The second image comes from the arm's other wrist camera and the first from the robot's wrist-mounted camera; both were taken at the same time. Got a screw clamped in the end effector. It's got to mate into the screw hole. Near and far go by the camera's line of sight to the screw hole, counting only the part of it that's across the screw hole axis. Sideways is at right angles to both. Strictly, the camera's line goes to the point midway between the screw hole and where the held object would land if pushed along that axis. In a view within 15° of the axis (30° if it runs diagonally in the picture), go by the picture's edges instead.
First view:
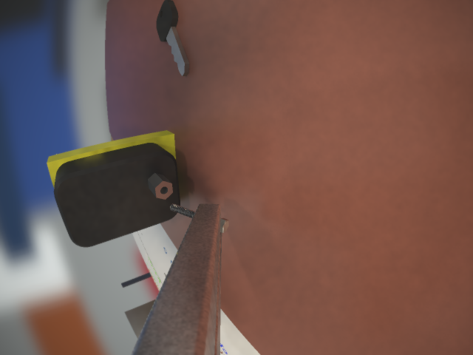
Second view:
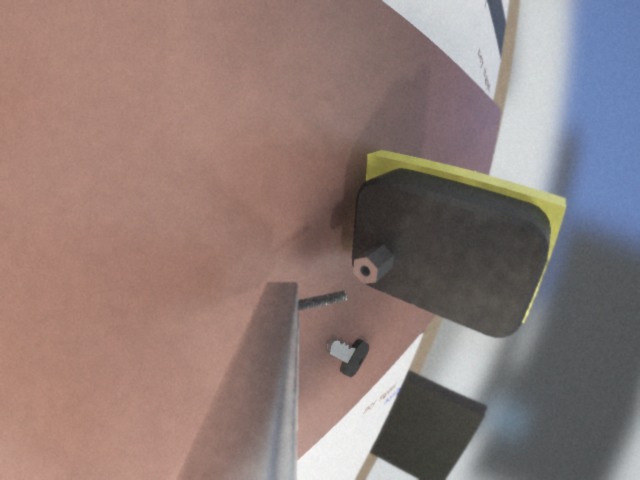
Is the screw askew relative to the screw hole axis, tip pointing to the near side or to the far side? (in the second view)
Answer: Near side
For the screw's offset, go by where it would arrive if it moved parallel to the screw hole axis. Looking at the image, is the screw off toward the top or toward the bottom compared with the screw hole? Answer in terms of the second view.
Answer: It's off toward the bottom of the image.
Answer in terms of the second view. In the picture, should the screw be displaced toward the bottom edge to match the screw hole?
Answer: No
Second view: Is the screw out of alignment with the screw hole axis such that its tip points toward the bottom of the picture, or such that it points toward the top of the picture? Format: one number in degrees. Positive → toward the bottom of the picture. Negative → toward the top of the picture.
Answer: 24
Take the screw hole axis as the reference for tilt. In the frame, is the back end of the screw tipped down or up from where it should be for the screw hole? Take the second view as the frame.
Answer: up
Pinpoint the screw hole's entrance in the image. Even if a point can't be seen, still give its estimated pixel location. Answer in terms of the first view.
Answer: (164, 190)
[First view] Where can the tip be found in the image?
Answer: (172, 206)
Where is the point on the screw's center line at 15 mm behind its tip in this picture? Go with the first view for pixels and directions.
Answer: (204, 218)
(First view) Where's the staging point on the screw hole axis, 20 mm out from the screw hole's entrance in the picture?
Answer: (184, 211)
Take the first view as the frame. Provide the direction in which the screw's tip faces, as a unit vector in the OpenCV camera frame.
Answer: [-0.91, -0.24, 0.34]
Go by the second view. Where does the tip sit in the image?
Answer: (344, 295)
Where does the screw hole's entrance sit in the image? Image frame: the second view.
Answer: (365, 270)
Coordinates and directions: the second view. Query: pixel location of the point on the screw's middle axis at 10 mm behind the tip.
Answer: (310, 302)
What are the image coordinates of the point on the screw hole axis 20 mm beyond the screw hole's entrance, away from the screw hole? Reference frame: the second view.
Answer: (324, 302)
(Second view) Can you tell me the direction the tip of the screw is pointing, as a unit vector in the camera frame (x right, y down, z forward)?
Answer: [0.91, -0.13, 0.39]
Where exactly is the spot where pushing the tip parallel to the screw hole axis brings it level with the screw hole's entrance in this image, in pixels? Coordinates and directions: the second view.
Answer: (372, 273)
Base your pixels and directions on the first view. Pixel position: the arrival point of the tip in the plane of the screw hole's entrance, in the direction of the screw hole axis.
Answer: (159, 192)
